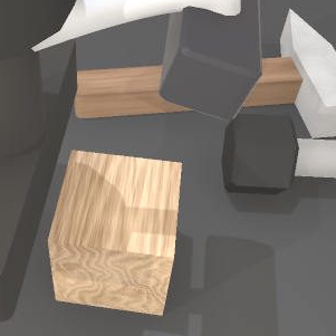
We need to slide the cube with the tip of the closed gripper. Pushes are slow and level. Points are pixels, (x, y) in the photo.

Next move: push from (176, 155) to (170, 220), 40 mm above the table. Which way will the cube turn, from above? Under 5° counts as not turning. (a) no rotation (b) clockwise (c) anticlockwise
b

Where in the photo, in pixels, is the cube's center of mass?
(117, 233)

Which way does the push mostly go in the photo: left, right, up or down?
down
